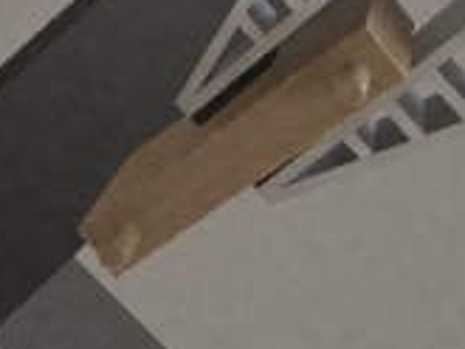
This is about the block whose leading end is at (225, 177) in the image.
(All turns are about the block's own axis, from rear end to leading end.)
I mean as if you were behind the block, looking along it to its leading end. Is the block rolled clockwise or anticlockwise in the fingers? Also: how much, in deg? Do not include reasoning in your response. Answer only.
Anticlockwise, 4°

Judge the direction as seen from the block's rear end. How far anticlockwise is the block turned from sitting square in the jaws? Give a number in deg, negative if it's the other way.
4

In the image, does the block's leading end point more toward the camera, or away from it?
Toward

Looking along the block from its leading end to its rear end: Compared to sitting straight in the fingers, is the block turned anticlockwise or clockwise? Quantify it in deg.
Clockwise, 4°
